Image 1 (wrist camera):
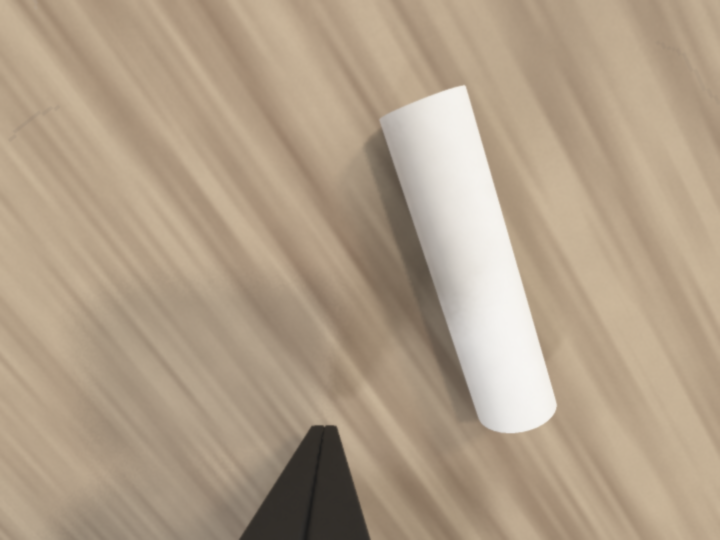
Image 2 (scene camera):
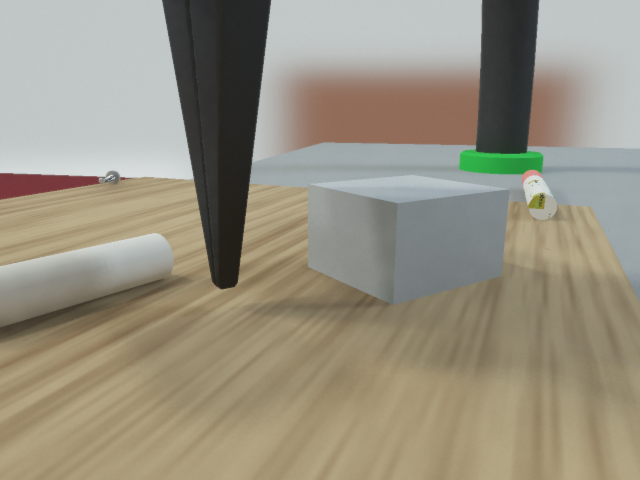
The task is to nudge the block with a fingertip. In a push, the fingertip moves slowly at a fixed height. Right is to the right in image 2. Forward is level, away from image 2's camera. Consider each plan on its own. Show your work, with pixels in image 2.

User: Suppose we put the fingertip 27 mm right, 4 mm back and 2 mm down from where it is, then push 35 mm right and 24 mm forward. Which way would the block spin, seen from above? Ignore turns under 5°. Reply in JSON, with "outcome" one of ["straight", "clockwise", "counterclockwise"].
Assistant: Center of mass: (404, 229)
Path: (306, 297) to (404, 275)
Looking along the push, its line passes 18 mm right of the center of mass.
Pushing on the right turns it counterclockwise.
Answer: {"outcome": "counterclockwise"}

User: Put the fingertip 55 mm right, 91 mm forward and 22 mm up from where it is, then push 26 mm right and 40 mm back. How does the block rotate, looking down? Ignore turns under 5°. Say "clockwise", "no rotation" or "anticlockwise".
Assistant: Center of mass: (404, 229)
Path: (369, 183) to (442, 196)
Looking along the push, its line passes 18 mm left of the center of mass.
Pushing on the left turns it clockwise.
Answer: clockwise

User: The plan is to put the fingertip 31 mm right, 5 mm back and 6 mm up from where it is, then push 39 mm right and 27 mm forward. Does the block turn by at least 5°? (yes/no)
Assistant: Center of mass: (404, 229)
Path: (320, 274) to (427, 252)
Looking along the push, its line passes 21 mm right of the center of mass.
Pushing on the right turns it counterclockwise.
Answer: yes

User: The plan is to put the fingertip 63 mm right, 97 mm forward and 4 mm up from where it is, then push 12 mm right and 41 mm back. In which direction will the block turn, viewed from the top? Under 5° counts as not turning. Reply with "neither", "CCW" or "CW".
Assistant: Center of mass: (404, 229)
Path: (383, 216) to (422, 235)
Looking along the push, its line passes 14 mm left of the center of mass.
Pushing on the left turns it clockwise.
Answer: CW

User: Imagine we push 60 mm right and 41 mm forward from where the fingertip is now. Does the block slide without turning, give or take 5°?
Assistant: Center of mass: (404, 229)
Path: (225, 286) to (392, 253)
Looking along the push, its line passes 1 mm left of the center of mass.
That leaves almost no lever to turn it.
Answer: Yes.

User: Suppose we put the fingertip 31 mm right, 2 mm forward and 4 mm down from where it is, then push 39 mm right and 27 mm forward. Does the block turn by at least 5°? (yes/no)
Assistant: Center of mass: (404, 229)
Path: (321, 295) to (423, 271)
Looking along the push, its line passes 15 mm right of the center of mass.
Pushing on the right turns it counterclockwise.
Answer: yes
